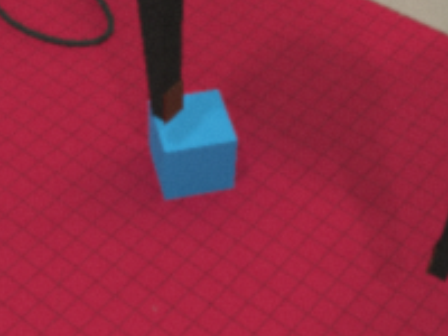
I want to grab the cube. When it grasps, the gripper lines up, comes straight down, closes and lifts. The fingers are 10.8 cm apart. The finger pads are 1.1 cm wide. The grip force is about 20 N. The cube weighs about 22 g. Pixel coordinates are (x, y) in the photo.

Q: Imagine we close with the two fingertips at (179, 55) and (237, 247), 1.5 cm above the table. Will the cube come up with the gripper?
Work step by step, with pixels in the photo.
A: Way in: clear.
The fingers overlap it by 1.5 cm from their tips.
Width at the pads: 2.8 cm
Once gripped, the pads press on it head-on.
Weight: about 22 g
Center of mass: (191, 144), 0.6 cm horizontally from the middle of where it's gripped
The pads can hold that.
Answer: Yes
